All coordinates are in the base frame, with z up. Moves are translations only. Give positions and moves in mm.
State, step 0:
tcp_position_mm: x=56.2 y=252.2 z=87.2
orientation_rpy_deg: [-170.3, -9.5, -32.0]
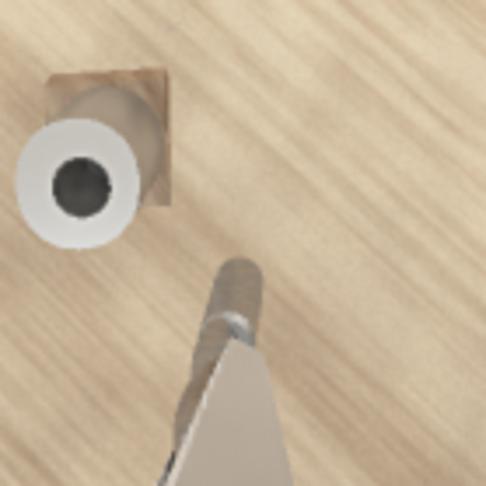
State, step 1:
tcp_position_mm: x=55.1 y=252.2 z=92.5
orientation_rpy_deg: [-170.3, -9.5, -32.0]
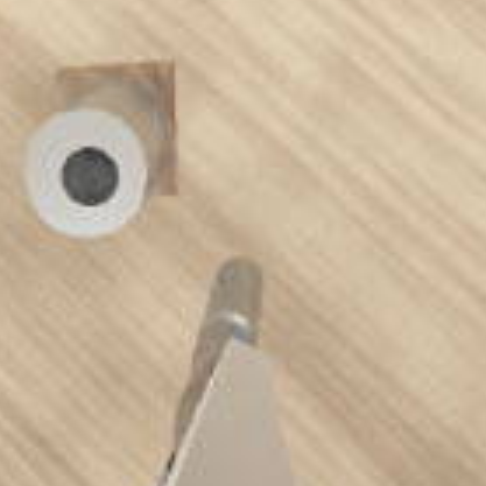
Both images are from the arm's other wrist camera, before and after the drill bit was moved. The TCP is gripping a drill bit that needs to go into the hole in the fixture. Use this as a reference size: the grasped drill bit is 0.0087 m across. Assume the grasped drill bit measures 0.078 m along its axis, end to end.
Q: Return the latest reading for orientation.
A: [-170.3, -9.5, -32.0]
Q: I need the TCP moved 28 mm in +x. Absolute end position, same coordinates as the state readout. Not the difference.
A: x=83.1 y=252.2 z=92.5
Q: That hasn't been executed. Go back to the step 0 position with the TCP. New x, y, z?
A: x=56.2 y=252.2 z=87.2
